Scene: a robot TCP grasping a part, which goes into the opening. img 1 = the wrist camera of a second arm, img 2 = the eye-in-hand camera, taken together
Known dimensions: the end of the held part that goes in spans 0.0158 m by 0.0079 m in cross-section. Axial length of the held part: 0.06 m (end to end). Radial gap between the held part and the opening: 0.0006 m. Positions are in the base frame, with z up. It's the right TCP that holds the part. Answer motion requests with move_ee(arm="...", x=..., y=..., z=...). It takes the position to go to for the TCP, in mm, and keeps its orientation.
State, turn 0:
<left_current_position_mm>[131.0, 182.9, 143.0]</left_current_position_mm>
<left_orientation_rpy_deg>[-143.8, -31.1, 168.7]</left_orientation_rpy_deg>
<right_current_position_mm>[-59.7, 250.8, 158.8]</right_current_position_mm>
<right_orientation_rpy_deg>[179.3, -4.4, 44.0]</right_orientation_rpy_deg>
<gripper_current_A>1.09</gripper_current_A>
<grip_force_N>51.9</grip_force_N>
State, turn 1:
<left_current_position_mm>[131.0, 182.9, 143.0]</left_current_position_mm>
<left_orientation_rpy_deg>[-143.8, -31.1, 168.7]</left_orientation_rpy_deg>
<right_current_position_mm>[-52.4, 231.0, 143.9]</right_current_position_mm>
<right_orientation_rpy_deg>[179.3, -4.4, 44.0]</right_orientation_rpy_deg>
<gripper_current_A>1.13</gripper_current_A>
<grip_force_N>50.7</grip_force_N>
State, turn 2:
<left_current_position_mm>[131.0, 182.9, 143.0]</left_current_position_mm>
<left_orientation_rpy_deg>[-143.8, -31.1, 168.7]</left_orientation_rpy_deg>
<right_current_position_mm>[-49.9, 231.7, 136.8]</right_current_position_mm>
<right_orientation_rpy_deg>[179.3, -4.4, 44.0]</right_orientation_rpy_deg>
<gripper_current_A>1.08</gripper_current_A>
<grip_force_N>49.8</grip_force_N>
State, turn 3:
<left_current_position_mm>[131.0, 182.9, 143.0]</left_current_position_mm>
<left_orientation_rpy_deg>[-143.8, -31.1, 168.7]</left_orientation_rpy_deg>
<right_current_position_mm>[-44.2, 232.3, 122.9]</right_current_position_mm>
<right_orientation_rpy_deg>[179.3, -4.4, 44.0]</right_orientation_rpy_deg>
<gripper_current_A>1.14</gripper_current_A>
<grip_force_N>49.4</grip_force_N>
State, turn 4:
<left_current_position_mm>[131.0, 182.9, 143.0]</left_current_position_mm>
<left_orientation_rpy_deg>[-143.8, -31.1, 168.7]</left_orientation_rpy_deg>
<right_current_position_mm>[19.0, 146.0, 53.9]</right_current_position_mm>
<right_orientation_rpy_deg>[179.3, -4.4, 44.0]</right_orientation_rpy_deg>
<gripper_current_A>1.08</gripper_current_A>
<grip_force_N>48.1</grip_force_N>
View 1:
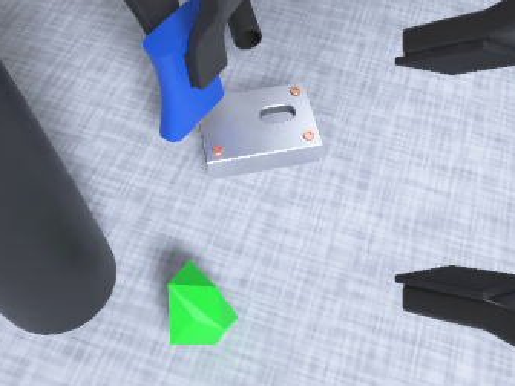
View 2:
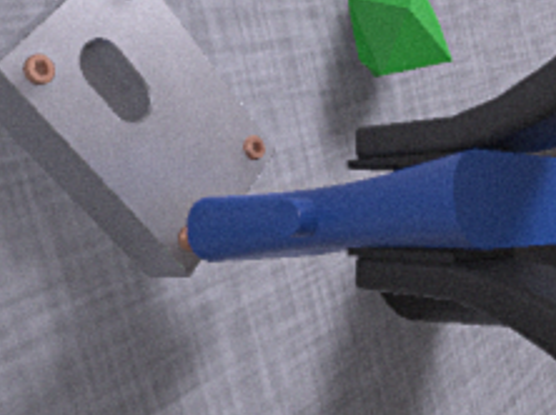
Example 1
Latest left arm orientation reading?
[-143.8, -31.1, 168.7]
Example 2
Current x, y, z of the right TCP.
[19.0, 146.0, 53.9]
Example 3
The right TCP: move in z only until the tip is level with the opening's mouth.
move_ee(arm="right", x=19.0, y=146.0, z=50.1)
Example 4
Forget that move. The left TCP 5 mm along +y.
move_ee(arm="left", x=131.0, y=187.9, z=143.0)
